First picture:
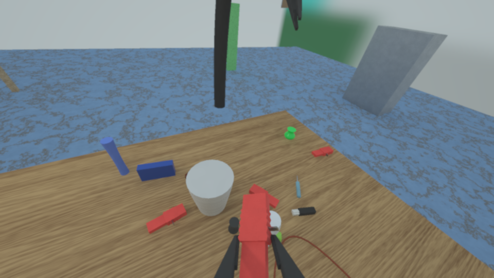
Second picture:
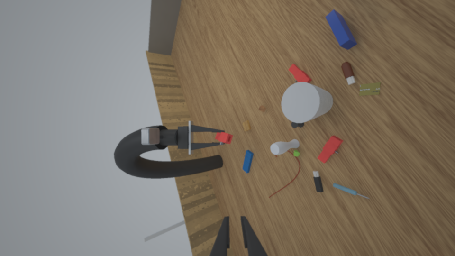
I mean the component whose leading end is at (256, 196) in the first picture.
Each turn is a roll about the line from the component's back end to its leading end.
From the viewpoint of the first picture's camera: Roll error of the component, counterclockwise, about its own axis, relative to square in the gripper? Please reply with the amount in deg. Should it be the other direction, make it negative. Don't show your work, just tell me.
19
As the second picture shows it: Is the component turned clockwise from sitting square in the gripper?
Yes
